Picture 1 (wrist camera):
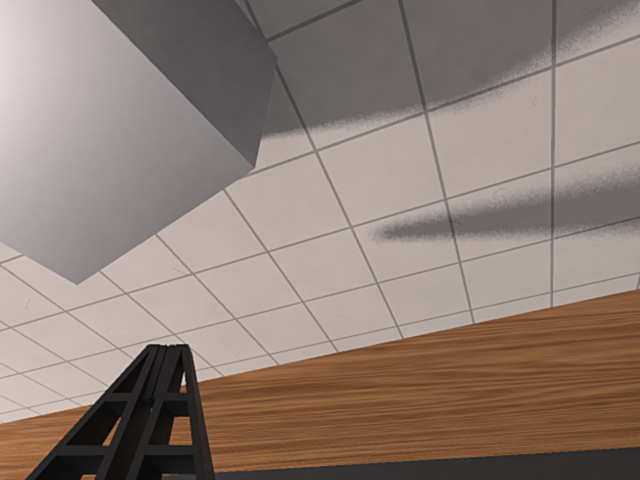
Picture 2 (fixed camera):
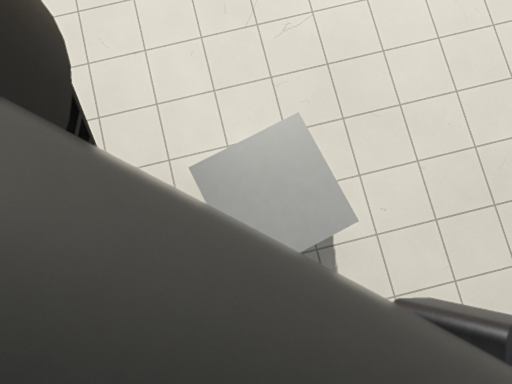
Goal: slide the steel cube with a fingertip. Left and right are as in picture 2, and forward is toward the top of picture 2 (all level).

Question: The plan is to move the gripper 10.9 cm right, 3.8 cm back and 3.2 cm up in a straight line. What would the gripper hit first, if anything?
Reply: Nothing
